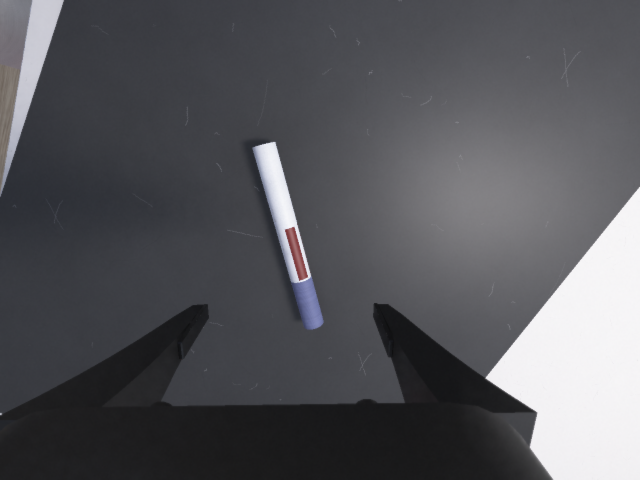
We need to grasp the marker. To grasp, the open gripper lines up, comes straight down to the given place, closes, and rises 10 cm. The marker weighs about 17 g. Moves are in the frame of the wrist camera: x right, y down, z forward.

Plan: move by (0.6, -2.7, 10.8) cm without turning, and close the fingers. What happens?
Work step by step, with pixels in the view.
Open fingertips: (268, 241) and (357, 241)
Their height above the table: 1.4 cm
Way in: clear.
The fingers overlap it by 0.3 cm from their tips.
They meet a corner or a slope.
That's too steep for friction to hold.
Answer: It slips out as the fingers close.

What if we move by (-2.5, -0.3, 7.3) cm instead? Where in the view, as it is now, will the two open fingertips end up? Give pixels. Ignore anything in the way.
(208, 280) and (313, 279)

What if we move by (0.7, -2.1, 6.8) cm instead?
(259, 250) and (366, 250)
